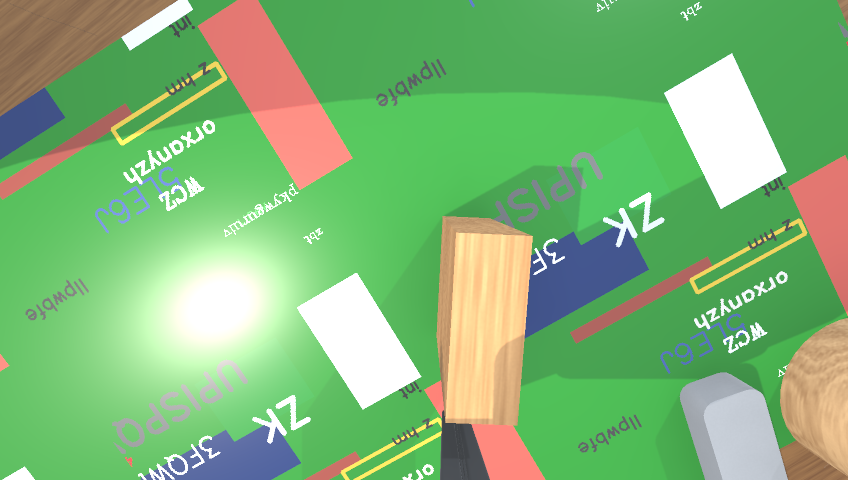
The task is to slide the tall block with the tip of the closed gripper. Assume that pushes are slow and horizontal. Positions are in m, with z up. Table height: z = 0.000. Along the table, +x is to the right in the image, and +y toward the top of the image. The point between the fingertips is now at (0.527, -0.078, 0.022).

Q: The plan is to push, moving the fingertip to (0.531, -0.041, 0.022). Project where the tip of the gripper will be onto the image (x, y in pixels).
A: (464, 331)

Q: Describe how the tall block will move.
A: It slides along with almost no turn.
